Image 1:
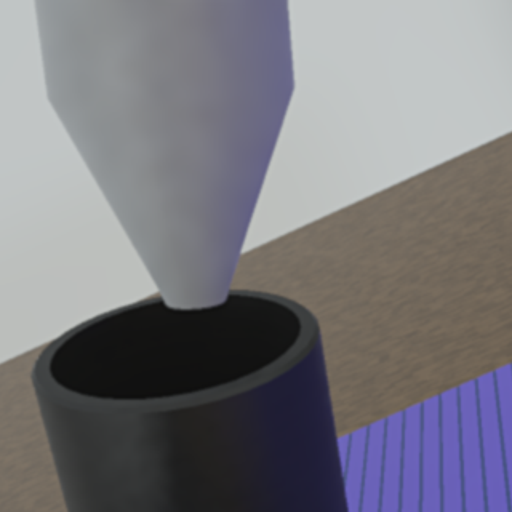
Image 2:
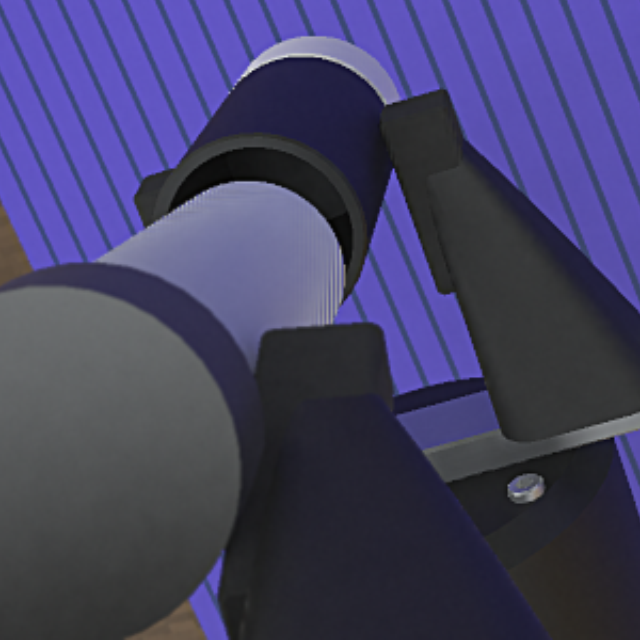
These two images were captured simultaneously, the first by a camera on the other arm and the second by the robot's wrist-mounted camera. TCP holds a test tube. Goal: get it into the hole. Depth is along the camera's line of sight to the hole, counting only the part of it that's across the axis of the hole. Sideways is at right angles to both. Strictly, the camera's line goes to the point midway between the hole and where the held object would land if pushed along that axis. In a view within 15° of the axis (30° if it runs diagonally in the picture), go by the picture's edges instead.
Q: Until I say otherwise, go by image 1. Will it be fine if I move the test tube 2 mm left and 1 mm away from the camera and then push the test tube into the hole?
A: Not yet. Tilt the test tube's rear end 5° left and 8° toward the camera, pivoting on its tip. Then make that move, and guide it straight in.
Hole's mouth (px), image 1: (177, 342)
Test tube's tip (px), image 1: (196, 301)
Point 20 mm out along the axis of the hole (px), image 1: (130, 123)
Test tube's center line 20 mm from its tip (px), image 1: (171, 66)
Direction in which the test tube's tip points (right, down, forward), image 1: [0.03, 0.95, 0.30]
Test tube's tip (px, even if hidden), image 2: (277, 248)
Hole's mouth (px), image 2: (259, 237)
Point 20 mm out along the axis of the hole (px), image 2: (229, 298)
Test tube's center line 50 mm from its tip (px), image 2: (183, 341)
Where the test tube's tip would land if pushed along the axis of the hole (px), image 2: (282, 236)
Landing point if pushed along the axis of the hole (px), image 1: (204, 344)
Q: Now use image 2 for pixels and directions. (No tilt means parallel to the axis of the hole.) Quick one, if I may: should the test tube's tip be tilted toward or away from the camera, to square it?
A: Toward
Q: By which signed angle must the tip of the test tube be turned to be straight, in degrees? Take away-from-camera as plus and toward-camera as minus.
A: -9°
